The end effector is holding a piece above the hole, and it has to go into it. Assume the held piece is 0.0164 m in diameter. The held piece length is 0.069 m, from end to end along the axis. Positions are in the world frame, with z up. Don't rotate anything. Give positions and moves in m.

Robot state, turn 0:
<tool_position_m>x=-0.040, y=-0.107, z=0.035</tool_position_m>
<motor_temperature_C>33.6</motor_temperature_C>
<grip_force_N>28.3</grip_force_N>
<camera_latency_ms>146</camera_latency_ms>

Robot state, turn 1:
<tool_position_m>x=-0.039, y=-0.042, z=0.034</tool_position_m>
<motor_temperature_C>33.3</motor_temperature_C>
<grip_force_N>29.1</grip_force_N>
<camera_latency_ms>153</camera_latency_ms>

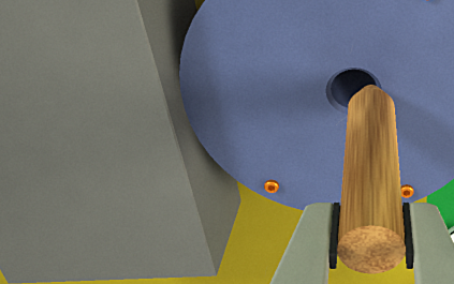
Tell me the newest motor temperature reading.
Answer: 33.3 C
